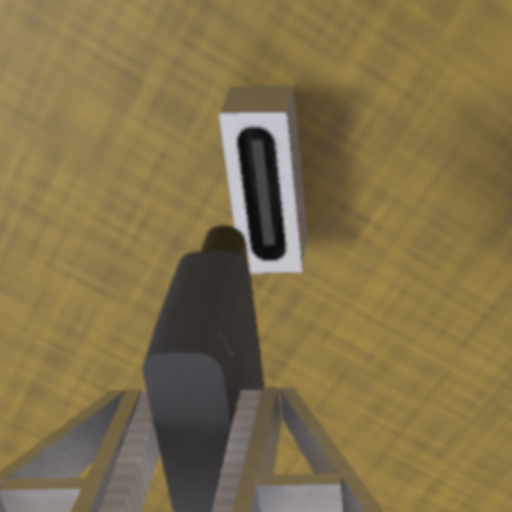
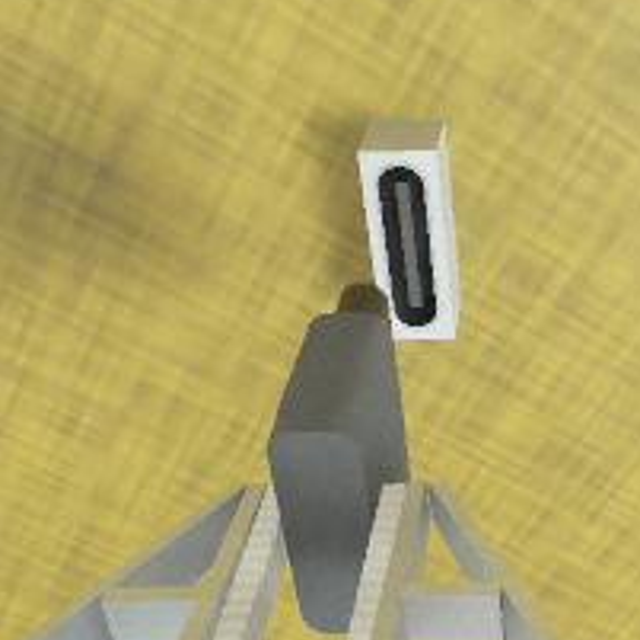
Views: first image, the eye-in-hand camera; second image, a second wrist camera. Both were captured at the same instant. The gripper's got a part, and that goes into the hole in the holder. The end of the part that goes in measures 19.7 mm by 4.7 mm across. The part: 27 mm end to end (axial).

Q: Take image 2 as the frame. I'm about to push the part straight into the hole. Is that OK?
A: Yes. It's lined up and straight, so slide it straight in.
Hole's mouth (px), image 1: x=262, y=196
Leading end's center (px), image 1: x=234, y=300
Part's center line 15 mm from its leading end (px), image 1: x=215, y=372
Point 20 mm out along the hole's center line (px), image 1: x=243, y=266
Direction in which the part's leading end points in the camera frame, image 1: [-0.02, -0.60, 0.80]
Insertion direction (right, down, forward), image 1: [-0.02, -0.60, 0.80]
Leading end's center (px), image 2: x=374, y=371
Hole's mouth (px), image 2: x=408, y=249
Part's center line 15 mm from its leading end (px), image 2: x=352, y=455
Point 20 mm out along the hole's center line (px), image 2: x=386, y=330
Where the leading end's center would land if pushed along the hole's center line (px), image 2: x=408, y=250
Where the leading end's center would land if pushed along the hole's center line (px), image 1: x=262, y=196
